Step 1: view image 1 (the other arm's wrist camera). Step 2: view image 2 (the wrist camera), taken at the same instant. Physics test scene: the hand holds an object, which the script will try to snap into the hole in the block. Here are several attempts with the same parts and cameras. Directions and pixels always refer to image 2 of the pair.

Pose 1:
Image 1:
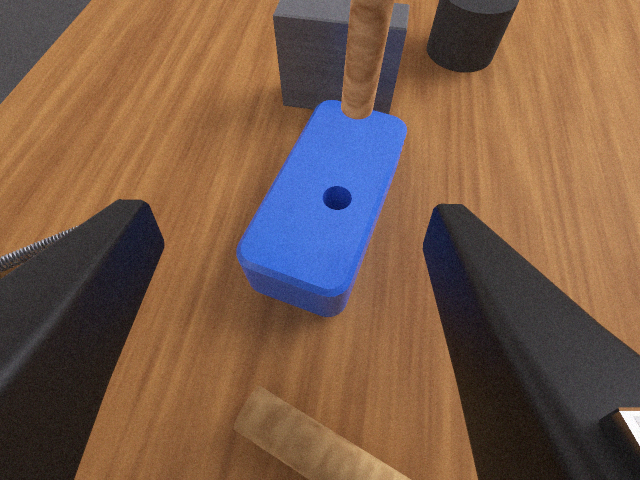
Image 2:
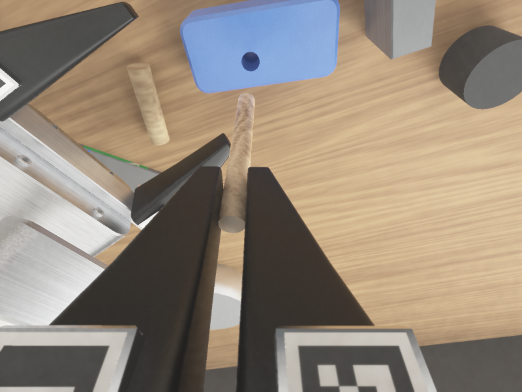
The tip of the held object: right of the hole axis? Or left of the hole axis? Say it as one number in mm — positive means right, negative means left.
-1

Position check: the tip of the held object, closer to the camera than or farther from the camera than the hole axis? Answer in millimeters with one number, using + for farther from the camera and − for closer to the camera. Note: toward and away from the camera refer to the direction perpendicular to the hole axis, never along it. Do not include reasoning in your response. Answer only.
4

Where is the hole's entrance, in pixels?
(250, 61)

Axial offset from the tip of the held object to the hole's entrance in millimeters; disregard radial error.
38 mm

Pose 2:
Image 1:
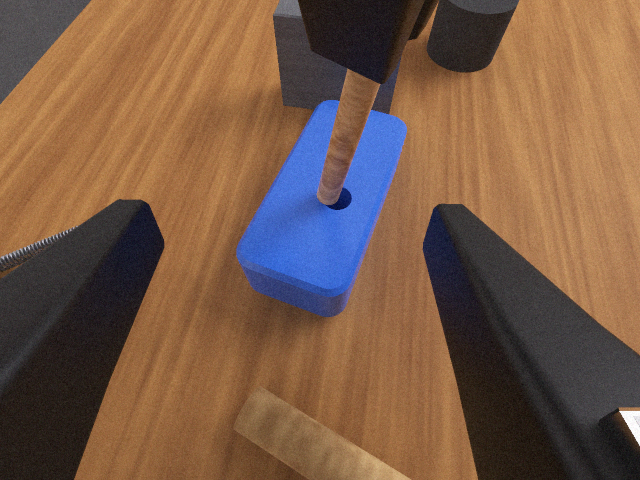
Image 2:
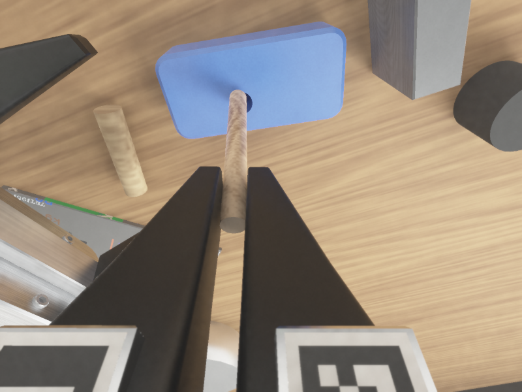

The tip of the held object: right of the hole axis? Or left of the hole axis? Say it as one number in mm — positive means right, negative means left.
-2

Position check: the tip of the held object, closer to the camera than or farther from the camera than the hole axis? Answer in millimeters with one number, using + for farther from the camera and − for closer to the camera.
-3

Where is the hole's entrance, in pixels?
(241, 103)

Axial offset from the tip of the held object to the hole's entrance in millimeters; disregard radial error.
1 mm

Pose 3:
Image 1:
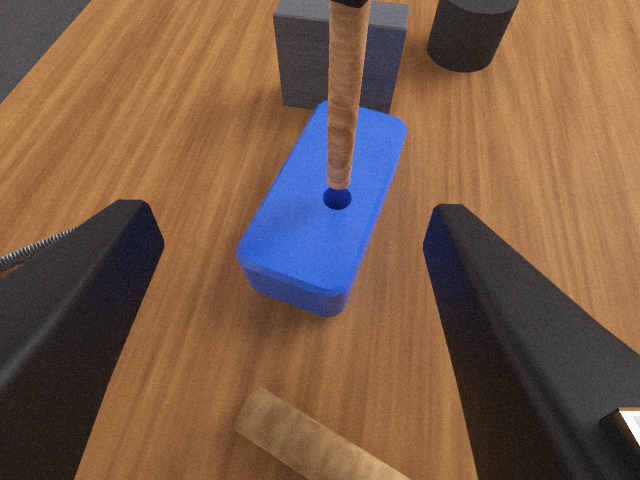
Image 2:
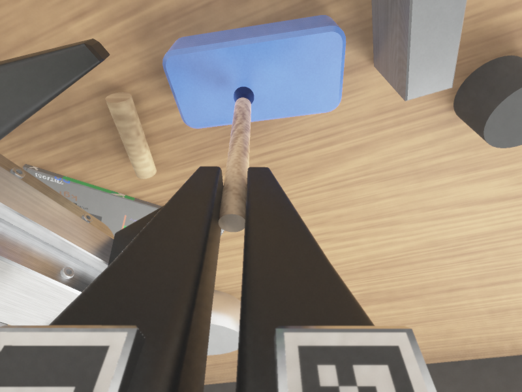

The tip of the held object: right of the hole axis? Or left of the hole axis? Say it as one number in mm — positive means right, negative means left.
0

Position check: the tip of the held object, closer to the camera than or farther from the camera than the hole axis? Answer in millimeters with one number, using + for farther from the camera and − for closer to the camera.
0

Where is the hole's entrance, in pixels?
(243, 97)

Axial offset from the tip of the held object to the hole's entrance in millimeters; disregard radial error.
9 mm

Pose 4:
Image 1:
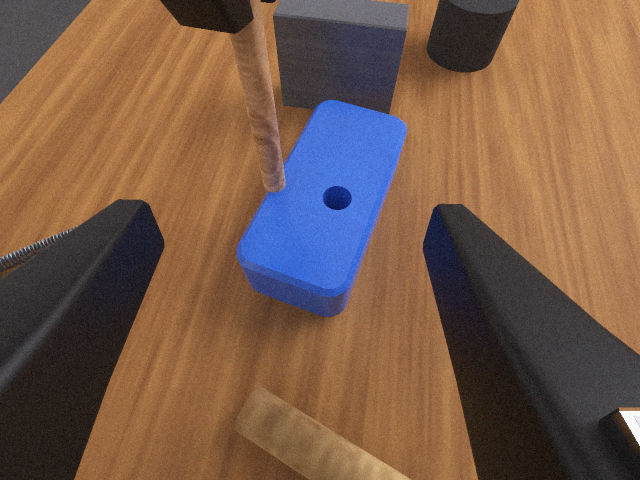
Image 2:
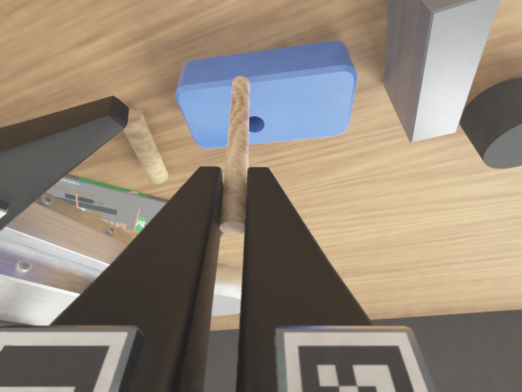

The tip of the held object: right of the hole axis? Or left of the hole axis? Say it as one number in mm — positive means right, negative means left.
-7

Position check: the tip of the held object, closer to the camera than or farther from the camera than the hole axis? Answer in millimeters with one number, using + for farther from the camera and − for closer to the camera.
-20

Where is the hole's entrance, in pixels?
(254, 124)

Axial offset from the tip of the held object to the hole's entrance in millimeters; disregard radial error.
0 mm

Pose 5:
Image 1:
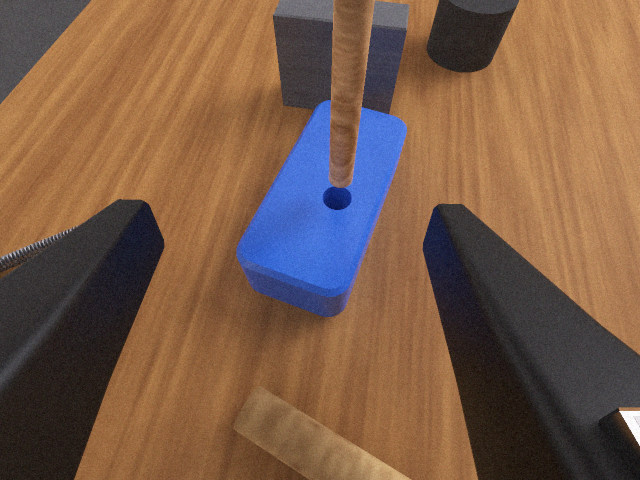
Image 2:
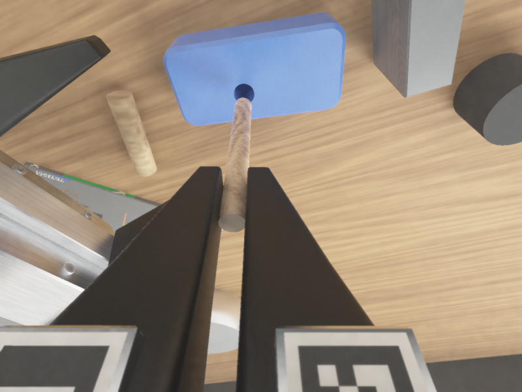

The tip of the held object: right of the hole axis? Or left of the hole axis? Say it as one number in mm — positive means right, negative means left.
0

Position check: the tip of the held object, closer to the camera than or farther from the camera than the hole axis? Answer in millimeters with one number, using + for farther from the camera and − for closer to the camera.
1

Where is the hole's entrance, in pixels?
(244, 94)

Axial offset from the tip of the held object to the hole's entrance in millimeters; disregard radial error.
10 mm

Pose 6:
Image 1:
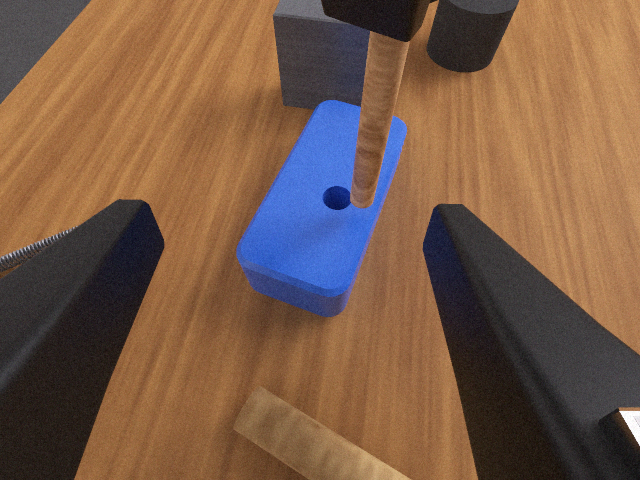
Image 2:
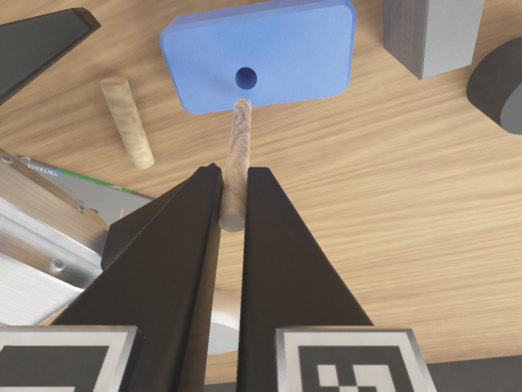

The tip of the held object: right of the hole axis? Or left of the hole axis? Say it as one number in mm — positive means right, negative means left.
0

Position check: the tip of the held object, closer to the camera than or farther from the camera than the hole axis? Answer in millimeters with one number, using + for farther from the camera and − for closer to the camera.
9

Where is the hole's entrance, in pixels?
(246, 78)

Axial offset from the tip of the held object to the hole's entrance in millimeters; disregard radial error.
7 mm
